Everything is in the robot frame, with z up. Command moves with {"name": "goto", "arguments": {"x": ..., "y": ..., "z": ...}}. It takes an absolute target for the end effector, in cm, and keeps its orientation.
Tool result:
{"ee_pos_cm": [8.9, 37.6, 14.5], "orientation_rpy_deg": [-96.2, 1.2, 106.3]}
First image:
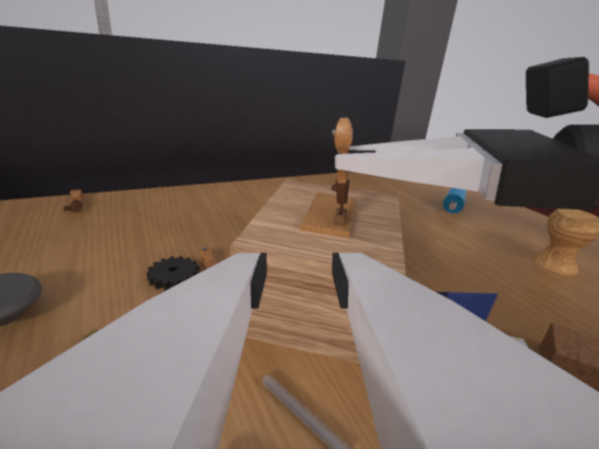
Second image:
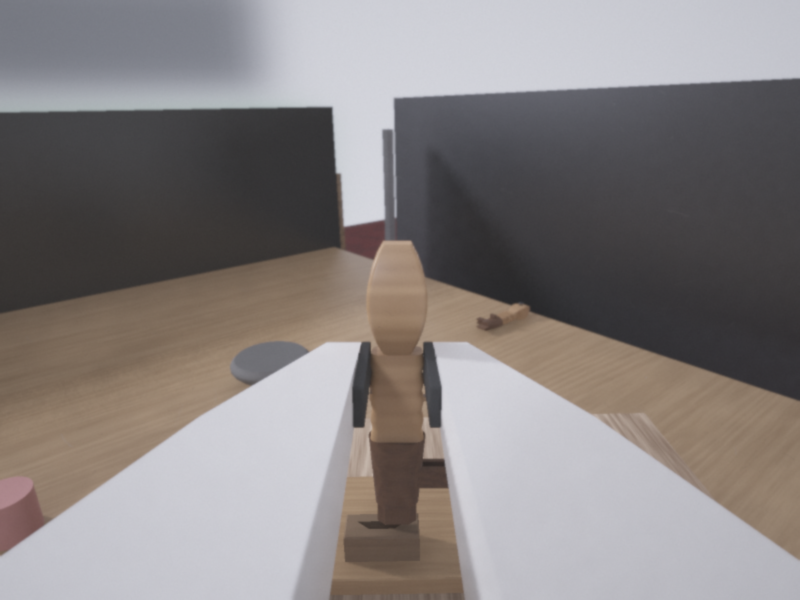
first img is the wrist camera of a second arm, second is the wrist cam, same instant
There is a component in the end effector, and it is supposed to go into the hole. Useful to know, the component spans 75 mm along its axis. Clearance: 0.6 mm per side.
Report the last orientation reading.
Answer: [-96.2, 1.2, 106.3]
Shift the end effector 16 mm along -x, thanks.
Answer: {"name": "goto", "arguments": {"x": 7.3, "y": 37.6, "z": 14.5}}
